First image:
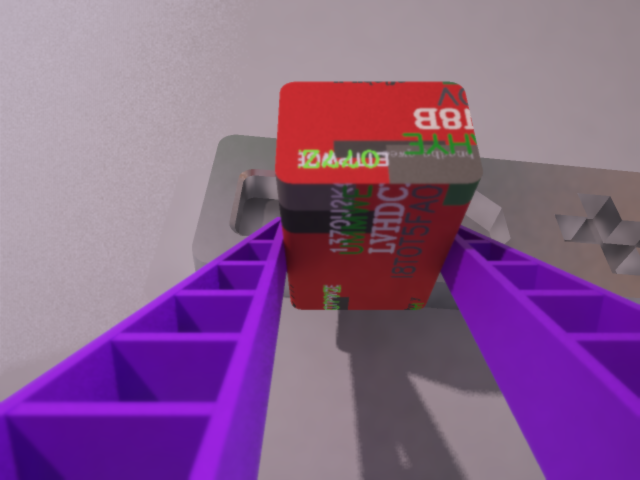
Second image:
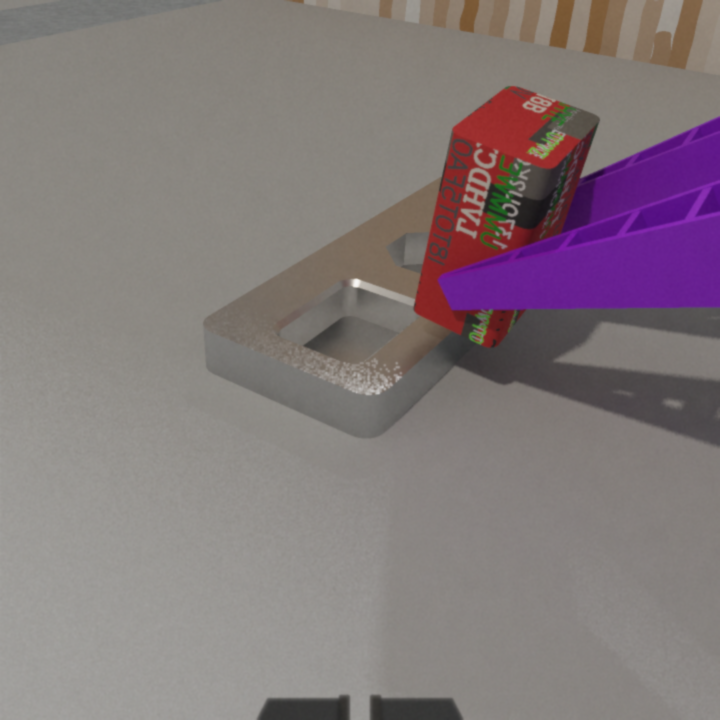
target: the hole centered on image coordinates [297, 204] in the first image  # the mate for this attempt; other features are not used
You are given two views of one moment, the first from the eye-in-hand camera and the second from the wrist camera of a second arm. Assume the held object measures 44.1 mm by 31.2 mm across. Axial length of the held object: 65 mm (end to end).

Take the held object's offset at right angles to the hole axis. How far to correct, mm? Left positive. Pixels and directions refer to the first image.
24.9 mm

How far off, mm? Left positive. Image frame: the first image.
-24.9 mm

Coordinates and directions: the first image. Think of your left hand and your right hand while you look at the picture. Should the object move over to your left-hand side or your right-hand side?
It should move over to the left-hand side.

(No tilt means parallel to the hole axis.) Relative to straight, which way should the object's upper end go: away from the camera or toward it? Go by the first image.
Its upper end should go away from the camera.

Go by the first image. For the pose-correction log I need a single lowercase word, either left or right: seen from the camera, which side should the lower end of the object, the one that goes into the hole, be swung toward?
left

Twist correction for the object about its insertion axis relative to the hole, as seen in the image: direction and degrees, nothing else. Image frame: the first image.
clockwise 2.2°

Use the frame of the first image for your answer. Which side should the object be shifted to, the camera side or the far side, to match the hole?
The far side, 35.5 mm.

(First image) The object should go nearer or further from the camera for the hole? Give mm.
Further, 35.5 mm.
